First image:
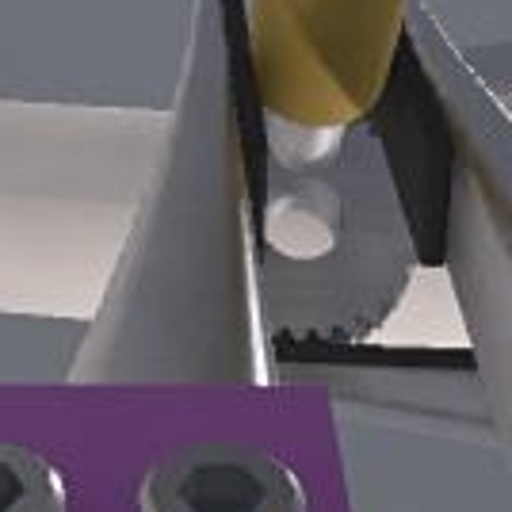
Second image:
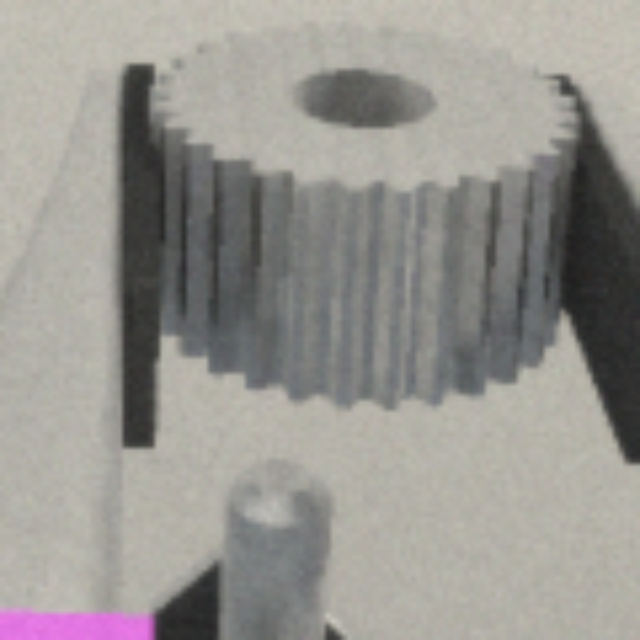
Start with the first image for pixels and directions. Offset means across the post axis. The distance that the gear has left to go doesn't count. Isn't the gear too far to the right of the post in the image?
Yes

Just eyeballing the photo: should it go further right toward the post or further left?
It should go further left.

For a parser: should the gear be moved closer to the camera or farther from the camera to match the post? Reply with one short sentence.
It should be moved farther from the camera.

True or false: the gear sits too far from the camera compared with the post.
False
